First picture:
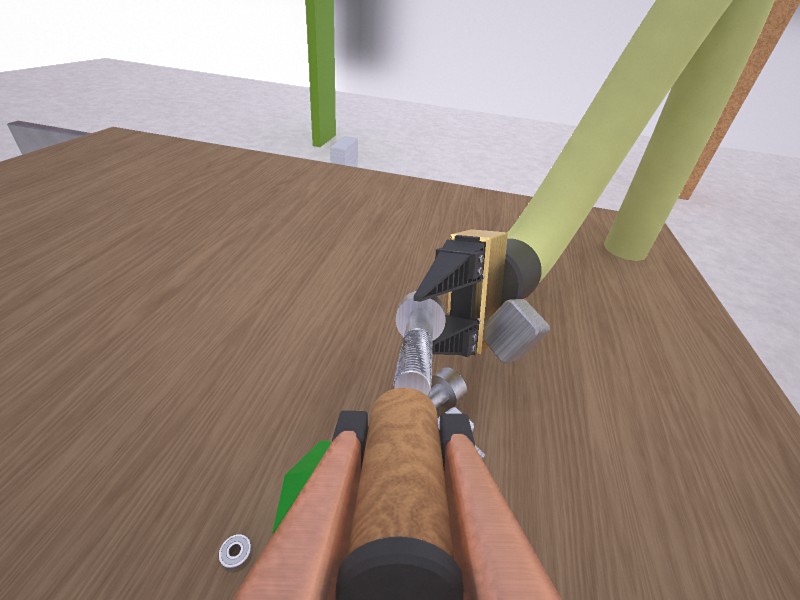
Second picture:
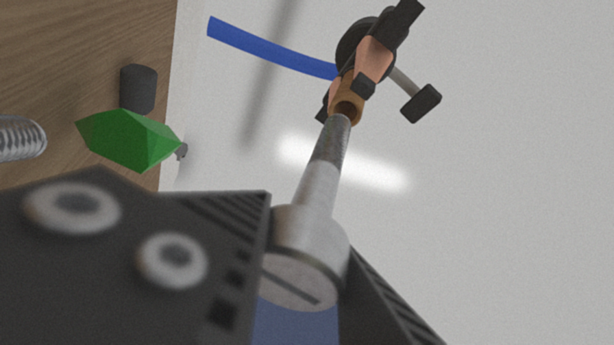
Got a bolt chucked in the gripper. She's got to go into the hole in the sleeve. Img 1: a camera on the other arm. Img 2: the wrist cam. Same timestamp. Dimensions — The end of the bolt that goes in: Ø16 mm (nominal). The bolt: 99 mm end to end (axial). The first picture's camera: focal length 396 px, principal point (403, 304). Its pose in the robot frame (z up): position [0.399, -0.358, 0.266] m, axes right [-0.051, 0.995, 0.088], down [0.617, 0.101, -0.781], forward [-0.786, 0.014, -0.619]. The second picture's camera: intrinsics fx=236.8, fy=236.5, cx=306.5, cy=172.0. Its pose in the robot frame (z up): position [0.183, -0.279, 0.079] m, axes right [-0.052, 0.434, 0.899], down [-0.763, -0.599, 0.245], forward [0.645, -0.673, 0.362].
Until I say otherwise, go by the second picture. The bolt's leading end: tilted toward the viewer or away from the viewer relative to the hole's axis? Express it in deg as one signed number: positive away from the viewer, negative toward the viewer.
4
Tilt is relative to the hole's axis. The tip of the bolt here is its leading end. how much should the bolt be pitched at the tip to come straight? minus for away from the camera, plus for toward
+4°
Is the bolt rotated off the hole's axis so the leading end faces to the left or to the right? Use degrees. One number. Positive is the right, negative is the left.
-1
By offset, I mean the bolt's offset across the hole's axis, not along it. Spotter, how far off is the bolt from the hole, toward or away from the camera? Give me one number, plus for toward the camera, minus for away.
+3.5 mm
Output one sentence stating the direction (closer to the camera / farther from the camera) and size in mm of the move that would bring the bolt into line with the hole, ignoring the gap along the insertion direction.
Move it 3.5 mm farther from the camera.
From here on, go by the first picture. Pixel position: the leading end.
(411, 388)
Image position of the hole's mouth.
(404, 417)
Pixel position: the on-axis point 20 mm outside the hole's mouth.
(404, 388)
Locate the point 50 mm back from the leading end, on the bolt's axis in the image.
(417, 341)
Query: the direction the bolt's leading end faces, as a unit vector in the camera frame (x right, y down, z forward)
[-0.08, 0.29, -0.95]
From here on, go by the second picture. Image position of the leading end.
(337, 125)
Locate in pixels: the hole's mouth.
(344, 113)
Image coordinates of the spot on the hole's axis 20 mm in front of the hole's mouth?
(339, 127)
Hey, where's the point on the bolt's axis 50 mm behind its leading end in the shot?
(321, 176)
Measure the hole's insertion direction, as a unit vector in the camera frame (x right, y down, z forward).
[0.27, -0.63, 0.73]
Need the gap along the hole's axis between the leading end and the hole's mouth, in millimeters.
24.6 mm
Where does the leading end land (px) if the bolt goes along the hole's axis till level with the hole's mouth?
(344, 108)
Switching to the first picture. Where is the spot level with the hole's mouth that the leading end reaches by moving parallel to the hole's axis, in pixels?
(412, 423)
